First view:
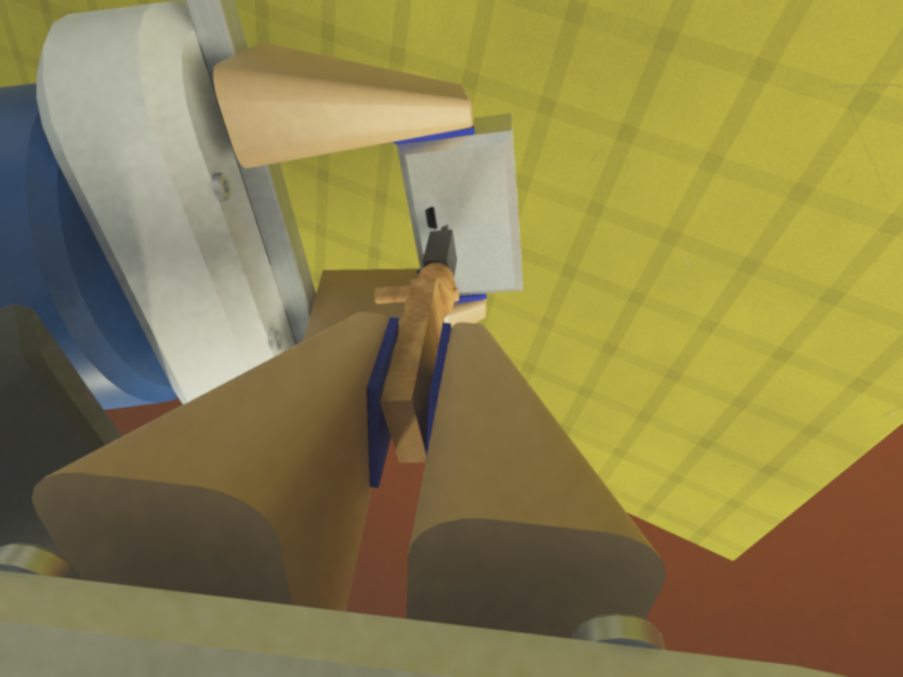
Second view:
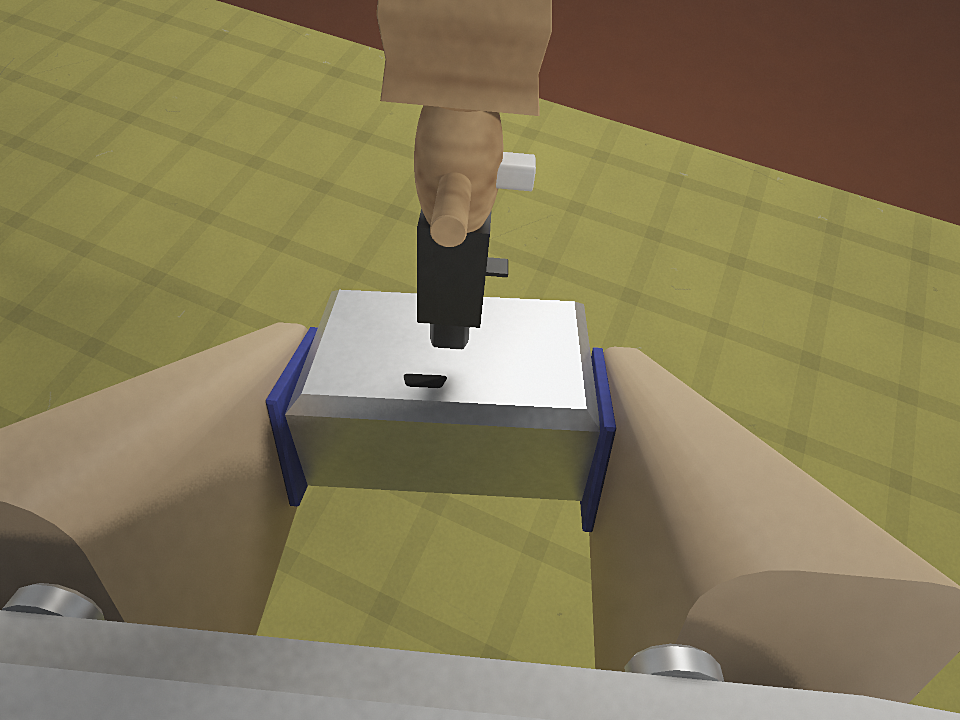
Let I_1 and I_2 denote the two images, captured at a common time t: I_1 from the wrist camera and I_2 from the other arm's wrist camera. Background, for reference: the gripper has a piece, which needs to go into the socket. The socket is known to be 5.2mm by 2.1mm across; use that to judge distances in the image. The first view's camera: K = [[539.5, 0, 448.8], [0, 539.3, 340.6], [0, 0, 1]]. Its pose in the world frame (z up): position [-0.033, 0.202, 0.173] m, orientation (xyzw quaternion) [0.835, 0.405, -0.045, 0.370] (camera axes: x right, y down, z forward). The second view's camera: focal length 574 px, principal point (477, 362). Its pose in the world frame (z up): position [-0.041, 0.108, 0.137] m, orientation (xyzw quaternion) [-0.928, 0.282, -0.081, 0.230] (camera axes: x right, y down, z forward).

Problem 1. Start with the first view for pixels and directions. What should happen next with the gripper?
Swing the piece's rear end 3° nearer to the camera, pivoting on its tip. Move the piece 3.9 mm to the left and 1.2 mm nearer to the camera. Then push it straight in.
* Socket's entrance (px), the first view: (431, 218)
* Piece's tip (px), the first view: (446, 234)
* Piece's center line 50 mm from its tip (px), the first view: (411, 403)
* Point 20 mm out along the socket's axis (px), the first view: (418, 261)
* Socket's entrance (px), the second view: (424, 380)
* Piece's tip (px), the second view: (448, 344)
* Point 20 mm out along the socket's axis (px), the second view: (416, 231)
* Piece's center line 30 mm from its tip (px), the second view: (463, 71)
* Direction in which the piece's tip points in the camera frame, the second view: [-0.07, 0.70, 0.71]
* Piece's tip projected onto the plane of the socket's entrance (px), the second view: (448, 363)
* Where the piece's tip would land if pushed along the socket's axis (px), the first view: (447, 228)
